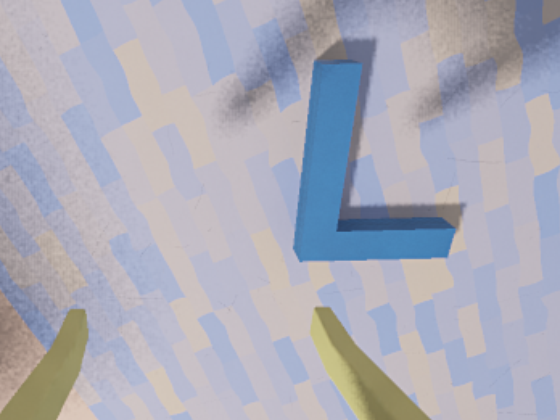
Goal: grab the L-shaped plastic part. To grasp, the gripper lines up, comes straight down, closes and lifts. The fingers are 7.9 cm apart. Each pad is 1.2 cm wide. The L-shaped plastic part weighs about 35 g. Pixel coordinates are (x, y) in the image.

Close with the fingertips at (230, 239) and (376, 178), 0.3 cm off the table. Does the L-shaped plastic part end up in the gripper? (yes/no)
yes
